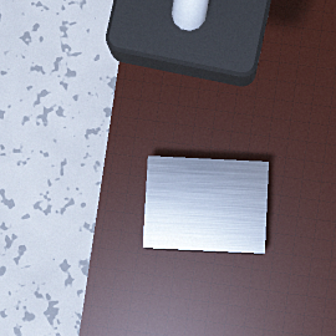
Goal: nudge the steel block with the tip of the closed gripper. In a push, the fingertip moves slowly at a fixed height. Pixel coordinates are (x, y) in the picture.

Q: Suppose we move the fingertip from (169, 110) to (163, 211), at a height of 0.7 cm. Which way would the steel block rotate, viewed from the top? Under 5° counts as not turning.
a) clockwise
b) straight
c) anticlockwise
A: c
